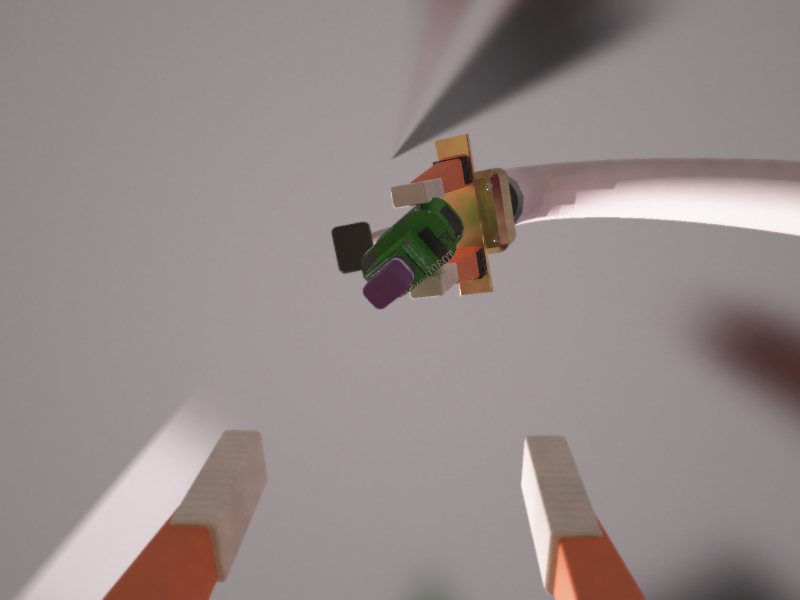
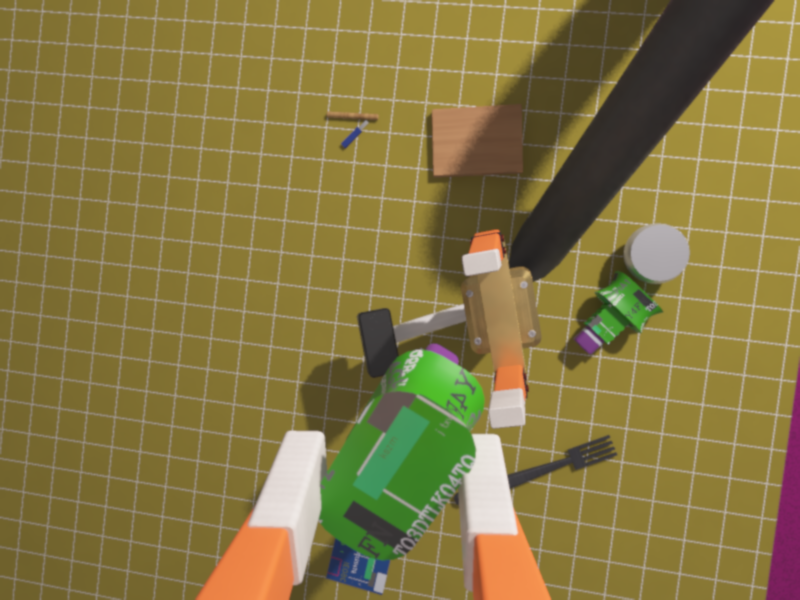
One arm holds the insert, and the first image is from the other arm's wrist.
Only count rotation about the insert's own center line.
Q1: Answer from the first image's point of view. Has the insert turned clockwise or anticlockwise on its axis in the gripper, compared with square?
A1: Anticlockwise

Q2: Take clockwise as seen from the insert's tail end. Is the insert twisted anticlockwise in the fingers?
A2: No
